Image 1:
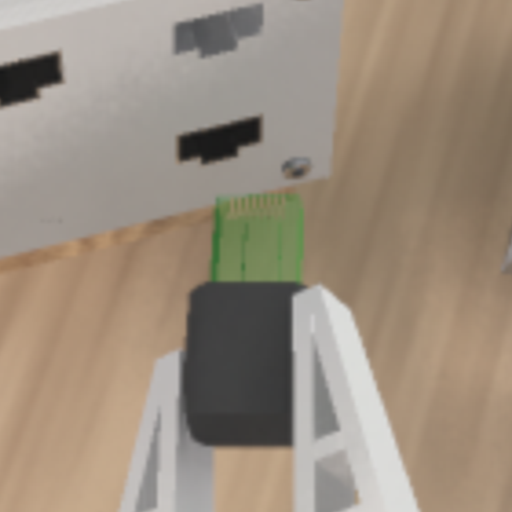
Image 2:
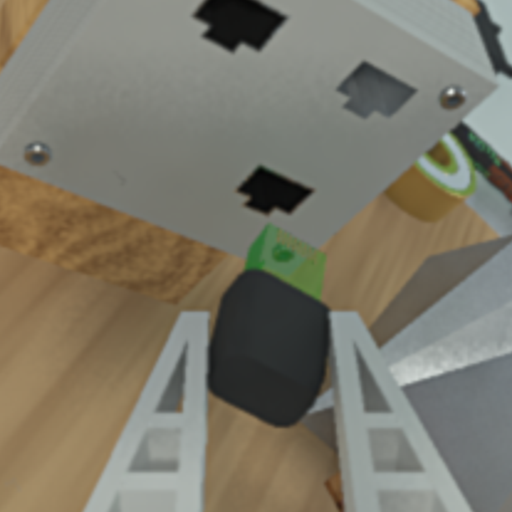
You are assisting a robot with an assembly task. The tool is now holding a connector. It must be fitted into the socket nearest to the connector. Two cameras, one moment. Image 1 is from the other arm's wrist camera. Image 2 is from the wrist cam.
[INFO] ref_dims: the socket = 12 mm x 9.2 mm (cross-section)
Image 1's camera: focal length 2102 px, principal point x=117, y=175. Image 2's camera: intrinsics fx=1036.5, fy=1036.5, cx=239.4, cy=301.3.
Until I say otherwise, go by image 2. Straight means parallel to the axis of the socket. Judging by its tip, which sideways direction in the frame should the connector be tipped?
Left
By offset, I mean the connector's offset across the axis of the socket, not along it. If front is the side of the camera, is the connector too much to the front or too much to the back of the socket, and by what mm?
Too much to the back, 4 mm.
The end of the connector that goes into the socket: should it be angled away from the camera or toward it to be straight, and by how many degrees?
Toward the camera, 15°
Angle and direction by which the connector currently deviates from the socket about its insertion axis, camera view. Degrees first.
7° counterclockwise
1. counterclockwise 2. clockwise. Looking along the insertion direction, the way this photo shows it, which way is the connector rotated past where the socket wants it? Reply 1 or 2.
1
